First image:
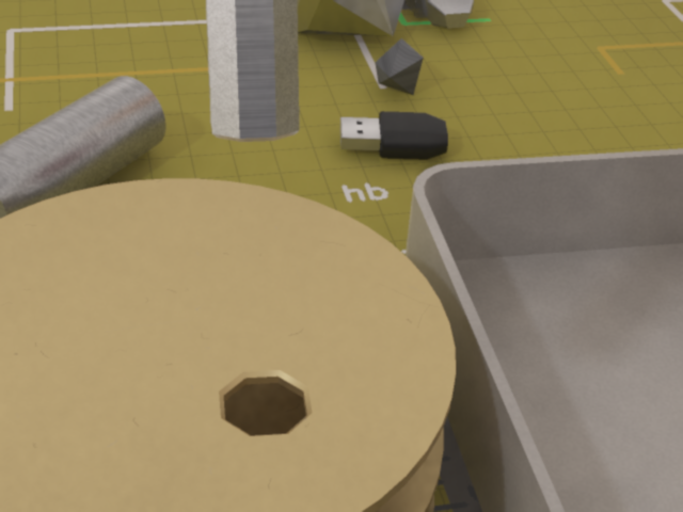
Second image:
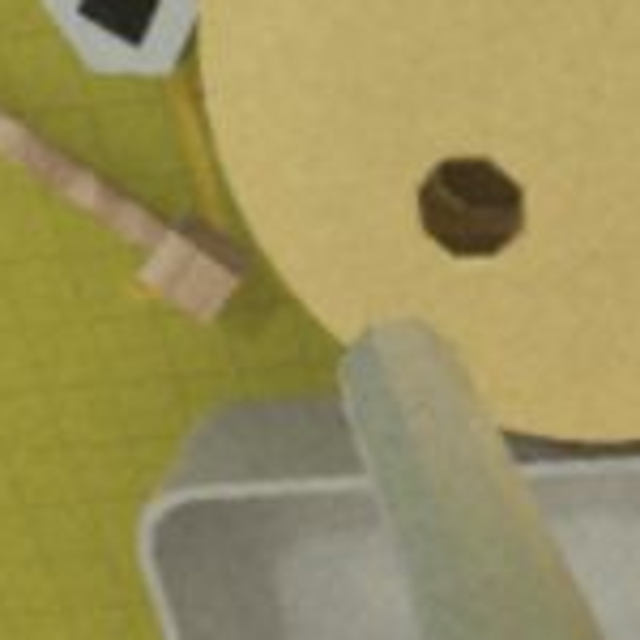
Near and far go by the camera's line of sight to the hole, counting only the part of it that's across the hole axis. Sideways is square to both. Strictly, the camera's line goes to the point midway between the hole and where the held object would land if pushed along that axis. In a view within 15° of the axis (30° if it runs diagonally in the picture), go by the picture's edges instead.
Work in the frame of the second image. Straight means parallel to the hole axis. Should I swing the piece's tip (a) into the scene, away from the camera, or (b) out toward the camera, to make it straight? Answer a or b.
b
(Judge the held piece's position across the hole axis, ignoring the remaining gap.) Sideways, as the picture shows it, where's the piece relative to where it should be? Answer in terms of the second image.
Too far left
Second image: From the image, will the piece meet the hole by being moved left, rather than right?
No
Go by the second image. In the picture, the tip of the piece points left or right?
left
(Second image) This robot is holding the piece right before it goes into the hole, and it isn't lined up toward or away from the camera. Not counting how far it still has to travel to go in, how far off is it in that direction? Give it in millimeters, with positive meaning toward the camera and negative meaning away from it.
+2 mm
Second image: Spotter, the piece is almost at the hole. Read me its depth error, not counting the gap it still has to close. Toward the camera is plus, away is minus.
+2 mm
